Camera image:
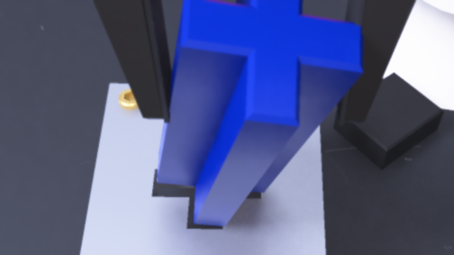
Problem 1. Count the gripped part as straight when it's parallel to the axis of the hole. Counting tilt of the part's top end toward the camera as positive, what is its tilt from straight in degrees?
22°

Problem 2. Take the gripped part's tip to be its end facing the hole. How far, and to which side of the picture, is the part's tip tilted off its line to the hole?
9° to the left

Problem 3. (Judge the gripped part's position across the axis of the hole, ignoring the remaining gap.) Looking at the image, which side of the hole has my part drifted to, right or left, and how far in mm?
Right, 1 mm

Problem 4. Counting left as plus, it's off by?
-1 mm

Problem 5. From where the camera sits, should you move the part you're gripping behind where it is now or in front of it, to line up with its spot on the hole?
Behind

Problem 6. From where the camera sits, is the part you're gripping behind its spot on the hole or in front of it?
In front

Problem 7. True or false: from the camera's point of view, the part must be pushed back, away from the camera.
True
